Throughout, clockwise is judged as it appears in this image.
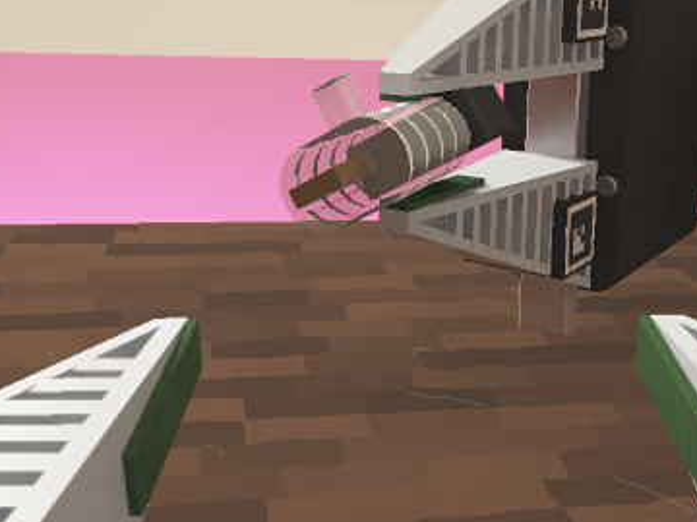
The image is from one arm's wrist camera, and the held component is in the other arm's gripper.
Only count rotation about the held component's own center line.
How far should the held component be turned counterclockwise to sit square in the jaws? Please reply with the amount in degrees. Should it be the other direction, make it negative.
-29.6

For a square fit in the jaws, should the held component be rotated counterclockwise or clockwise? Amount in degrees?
Clockwise, 29.6°
